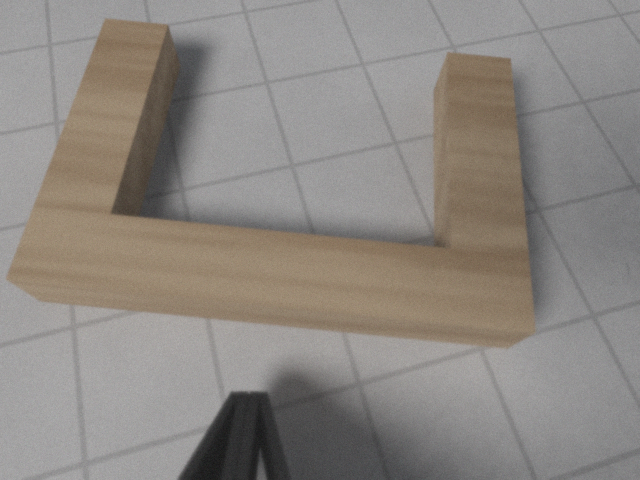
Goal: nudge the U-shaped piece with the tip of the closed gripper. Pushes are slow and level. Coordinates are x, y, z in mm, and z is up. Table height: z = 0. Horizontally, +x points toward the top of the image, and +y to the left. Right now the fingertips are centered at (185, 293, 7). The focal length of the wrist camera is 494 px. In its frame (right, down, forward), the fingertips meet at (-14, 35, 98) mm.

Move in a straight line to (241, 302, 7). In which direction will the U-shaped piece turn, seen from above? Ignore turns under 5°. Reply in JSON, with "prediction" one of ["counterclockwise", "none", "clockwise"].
{"prediction": "clockwise"}
